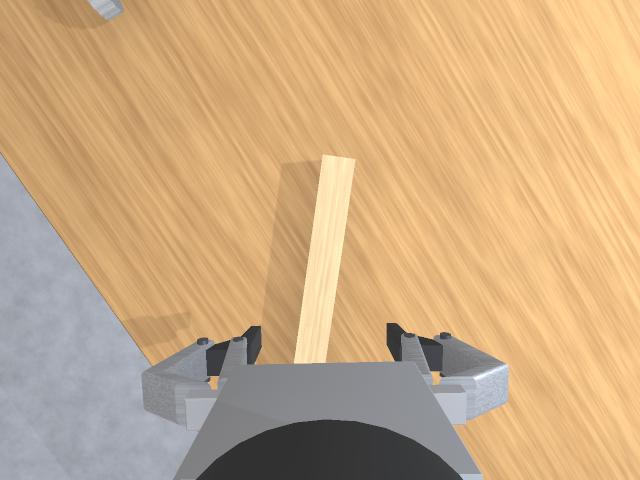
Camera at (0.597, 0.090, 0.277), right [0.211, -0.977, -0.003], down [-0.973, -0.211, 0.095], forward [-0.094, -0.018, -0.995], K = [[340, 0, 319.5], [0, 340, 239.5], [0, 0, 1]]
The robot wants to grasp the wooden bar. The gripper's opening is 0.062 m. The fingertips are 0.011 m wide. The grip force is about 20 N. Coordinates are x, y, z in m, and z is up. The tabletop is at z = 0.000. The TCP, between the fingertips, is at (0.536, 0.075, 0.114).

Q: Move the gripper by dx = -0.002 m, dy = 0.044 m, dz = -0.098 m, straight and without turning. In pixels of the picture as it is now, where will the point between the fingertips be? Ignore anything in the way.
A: (267, 279)

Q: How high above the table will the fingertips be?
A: 0.017 m

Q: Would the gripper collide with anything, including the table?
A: Yes

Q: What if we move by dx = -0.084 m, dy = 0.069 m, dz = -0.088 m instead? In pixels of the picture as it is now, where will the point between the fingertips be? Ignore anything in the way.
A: (212, 376)

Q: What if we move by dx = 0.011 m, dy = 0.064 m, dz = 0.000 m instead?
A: (200, 286)

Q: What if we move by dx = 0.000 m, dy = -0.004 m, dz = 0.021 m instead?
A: (332, 355)

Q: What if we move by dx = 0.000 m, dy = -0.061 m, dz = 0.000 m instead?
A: (443, 360)

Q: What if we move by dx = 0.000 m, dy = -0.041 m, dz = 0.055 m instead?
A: (443, 422)

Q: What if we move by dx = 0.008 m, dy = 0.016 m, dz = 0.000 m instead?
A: (294, 312)

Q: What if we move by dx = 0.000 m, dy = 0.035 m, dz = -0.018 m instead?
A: (260, 309)

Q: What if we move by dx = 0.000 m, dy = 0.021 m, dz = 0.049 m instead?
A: (265, 375)
